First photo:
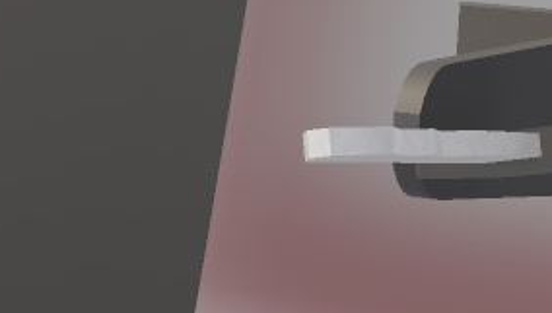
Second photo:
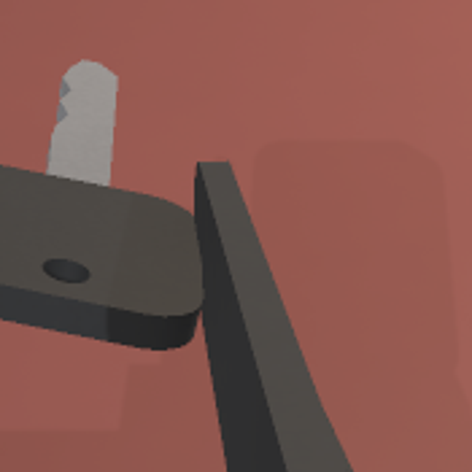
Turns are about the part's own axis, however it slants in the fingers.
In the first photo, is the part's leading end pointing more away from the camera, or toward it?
Toward
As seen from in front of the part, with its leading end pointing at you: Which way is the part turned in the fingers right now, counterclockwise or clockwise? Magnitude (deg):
Counterclockwise, 12°
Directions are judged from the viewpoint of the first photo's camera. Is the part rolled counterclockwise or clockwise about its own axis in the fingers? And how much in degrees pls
Counterclockwise, 12°
